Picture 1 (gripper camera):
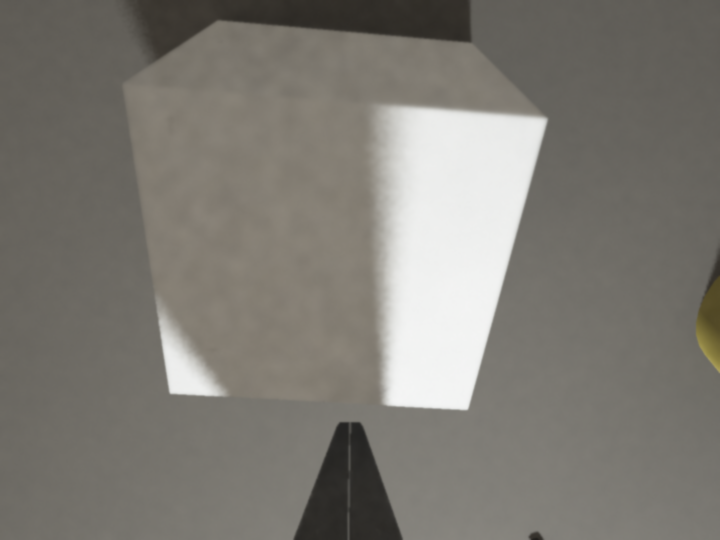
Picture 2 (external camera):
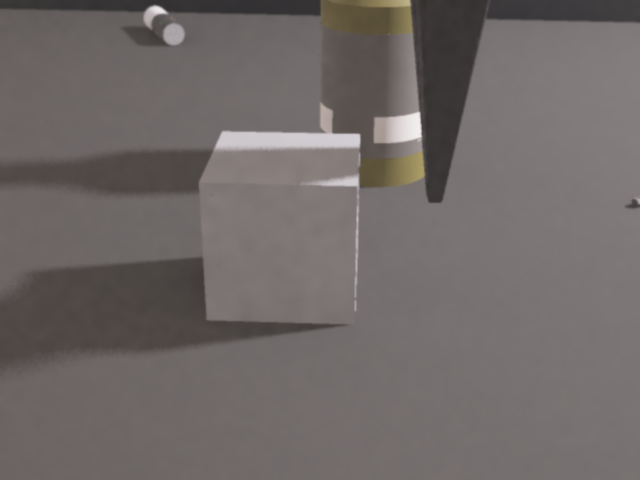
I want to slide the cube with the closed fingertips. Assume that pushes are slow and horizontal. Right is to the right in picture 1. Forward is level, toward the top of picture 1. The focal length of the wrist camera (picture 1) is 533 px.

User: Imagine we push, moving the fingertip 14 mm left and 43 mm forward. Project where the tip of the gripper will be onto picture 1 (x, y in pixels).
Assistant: (278, 279)

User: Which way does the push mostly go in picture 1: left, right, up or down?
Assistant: up

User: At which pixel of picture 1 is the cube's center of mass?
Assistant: (334, 202)

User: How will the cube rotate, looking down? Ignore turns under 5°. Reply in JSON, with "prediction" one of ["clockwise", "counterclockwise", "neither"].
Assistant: {"prediction": "clockwise"}
